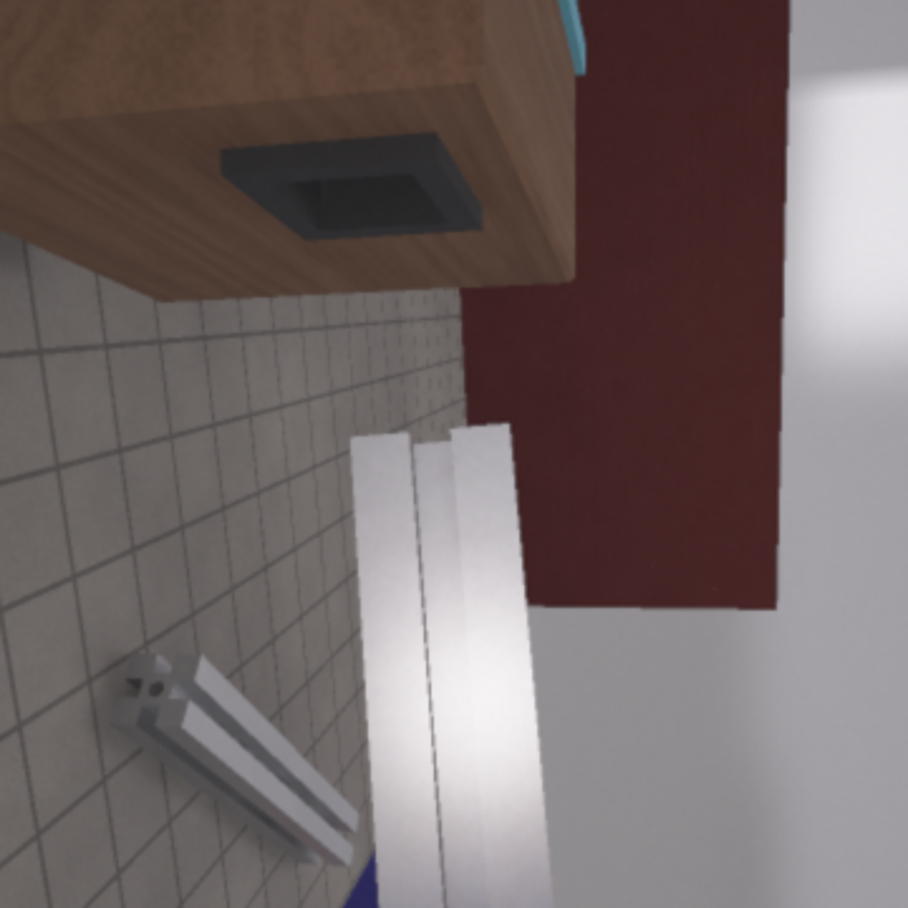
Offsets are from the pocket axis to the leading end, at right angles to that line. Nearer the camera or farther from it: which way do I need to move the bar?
Farther from it.
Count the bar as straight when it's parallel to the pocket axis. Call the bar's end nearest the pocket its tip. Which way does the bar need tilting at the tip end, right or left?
Right
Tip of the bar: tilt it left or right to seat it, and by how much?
Right by 4°
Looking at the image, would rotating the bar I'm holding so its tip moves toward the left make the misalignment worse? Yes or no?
Yes
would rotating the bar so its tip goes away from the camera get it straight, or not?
no
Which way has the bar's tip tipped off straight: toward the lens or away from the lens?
Away from the lens, by 11°.
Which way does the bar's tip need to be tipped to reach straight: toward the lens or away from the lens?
Toward the lens, by 11°.
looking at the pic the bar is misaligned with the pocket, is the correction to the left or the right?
to the left
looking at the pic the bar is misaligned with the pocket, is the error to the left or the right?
to the right
